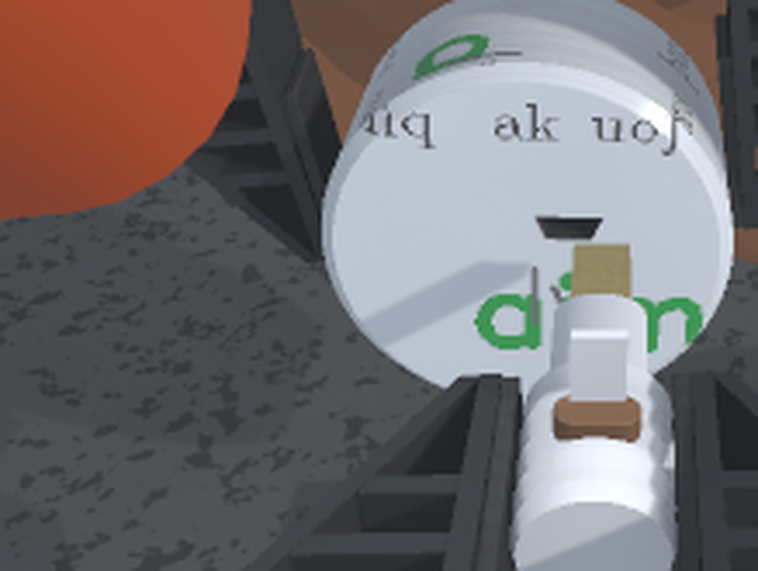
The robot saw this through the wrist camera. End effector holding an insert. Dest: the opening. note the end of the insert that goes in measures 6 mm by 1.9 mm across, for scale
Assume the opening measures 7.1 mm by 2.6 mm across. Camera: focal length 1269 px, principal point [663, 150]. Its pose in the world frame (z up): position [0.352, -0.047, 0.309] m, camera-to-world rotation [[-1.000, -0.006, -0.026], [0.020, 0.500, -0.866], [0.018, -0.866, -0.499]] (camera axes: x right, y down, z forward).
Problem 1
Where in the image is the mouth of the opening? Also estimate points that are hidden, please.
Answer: [568, 228]
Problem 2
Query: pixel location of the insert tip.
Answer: [602, 250]
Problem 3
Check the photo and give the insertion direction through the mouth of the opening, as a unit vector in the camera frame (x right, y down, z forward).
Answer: [-0.02, -0.49, 0.87]
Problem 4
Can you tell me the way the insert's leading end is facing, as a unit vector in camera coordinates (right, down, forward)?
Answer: [-0.03, -0.49, 0.87]
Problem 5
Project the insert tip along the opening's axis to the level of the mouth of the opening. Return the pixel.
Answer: [603, 220]
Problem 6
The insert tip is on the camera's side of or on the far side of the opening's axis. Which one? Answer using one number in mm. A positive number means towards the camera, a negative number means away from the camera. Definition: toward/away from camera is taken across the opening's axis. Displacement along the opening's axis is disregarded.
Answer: 1.3
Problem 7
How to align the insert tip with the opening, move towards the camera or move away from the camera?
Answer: away
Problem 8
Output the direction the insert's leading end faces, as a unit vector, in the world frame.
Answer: [0.01, -1.00, -0.01]
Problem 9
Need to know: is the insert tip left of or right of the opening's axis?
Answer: right
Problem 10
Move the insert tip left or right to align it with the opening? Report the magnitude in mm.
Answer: 3.7 mm left
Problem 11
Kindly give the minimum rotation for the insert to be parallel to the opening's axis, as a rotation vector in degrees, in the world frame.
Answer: [0, 0, 0]
